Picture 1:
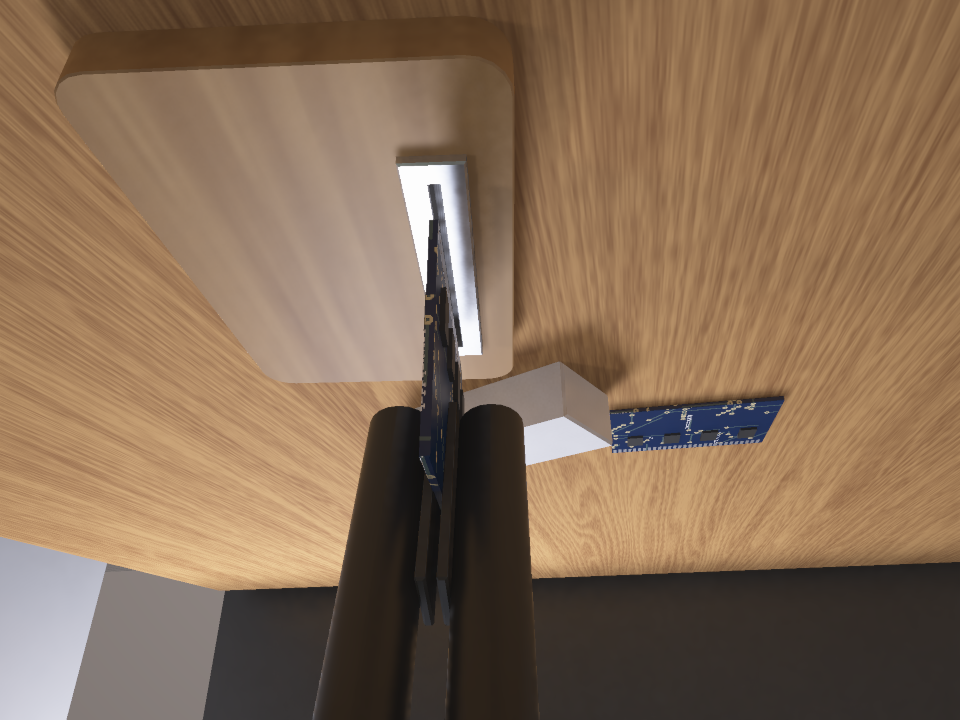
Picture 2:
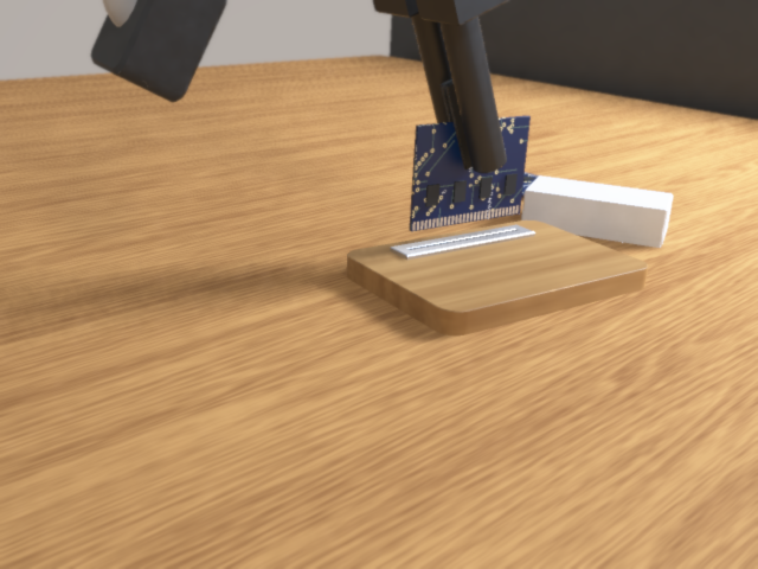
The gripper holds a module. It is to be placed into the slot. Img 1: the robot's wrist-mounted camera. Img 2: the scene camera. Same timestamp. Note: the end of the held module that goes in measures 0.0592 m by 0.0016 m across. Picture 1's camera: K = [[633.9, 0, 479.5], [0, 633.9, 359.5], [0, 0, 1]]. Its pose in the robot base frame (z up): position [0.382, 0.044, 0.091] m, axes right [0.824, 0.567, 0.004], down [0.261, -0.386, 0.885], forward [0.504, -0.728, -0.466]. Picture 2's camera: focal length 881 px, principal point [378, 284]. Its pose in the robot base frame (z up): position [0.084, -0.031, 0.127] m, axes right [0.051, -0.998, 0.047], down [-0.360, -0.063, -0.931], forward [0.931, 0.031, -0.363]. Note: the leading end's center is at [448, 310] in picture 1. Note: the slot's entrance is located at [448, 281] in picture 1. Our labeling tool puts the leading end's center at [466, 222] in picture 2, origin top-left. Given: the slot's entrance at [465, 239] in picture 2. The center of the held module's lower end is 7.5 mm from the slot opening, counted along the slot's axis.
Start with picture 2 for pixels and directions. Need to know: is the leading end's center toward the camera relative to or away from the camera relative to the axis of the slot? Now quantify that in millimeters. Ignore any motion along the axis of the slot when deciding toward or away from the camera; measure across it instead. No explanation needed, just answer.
0.1 mm away
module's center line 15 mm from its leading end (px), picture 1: [447, 373]
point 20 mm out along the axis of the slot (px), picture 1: [446, 362]
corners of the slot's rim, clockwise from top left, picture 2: [408, 248], [514, 229], [517, 230], [411, 249]
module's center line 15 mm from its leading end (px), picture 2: [469, 187]
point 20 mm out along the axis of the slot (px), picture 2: [469, 193]
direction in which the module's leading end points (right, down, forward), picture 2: [-0.05, 0.93, 0.36]
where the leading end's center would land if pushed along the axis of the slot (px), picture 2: [465, 238]
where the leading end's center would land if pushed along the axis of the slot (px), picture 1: [449, 281]
